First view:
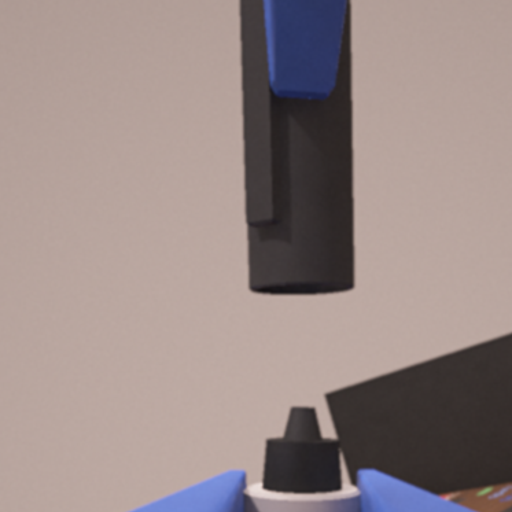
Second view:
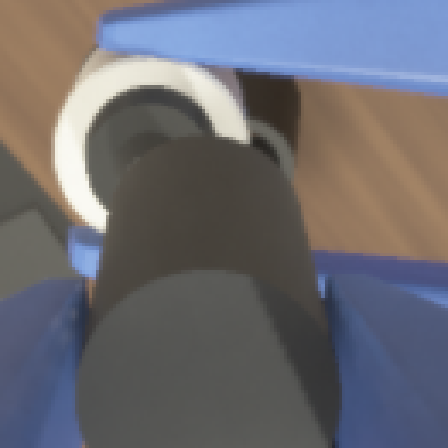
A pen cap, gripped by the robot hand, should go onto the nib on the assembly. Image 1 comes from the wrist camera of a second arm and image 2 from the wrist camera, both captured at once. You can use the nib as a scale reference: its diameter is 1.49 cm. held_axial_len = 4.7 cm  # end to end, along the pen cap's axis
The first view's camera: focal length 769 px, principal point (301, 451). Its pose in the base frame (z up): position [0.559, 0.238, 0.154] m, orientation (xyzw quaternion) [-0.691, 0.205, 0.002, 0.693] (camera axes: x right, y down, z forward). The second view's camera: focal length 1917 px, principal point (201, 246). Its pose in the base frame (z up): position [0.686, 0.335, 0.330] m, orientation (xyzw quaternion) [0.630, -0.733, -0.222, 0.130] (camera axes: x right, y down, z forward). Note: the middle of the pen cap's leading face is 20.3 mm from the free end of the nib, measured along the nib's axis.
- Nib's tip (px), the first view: (302, 406)
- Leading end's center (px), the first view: (301, 289)
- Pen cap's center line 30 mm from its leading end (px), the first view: (298, 108)
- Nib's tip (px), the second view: (148, 177)
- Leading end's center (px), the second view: (204, 230)
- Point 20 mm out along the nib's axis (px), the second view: (142, 217)
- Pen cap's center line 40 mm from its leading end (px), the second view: (207, 365)
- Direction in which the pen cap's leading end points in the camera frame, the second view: [0.00, -0.25, 0.97]
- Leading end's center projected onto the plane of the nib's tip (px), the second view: (204, 188)
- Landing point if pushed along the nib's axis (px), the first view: (300, 408)
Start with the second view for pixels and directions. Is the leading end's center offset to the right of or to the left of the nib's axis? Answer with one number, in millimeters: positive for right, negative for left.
5.7
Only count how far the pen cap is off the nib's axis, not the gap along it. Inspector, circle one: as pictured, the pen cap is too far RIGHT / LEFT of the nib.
Right
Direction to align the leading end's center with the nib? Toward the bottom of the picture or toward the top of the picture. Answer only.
Up
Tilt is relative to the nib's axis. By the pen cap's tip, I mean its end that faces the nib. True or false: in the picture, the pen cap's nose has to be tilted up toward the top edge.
False
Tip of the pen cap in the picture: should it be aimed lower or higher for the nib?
lower
